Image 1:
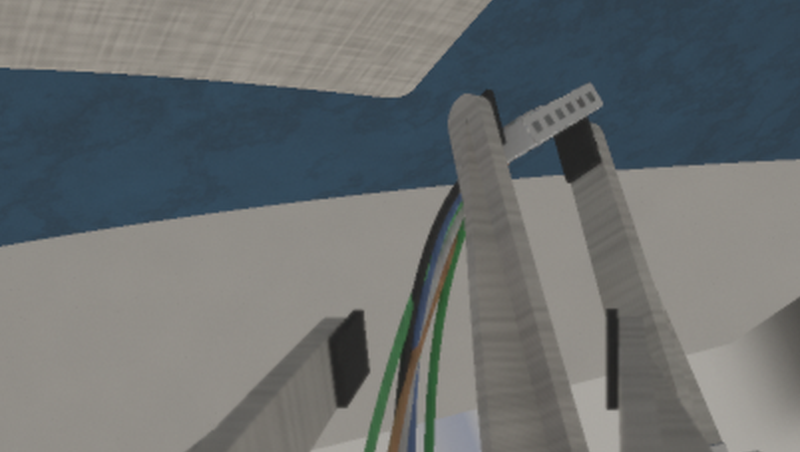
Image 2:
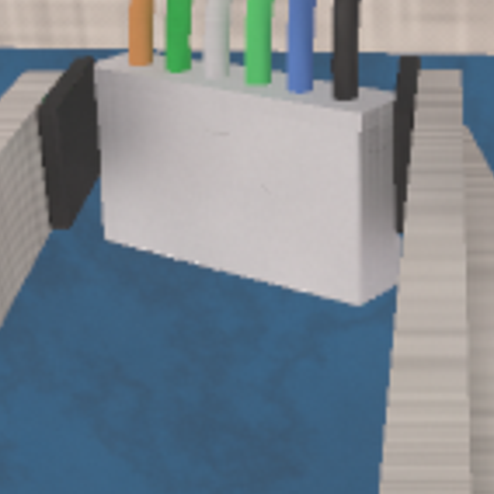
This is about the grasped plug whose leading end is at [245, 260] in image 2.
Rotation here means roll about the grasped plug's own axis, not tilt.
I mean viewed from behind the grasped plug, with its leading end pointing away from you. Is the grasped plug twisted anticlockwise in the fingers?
no
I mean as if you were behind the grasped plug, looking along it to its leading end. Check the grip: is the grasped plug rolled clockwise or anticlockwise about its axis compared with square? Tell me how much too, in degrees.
30.3° clockwise
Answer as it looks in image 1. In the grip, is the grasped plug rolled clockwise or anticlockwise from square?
anticlockwise
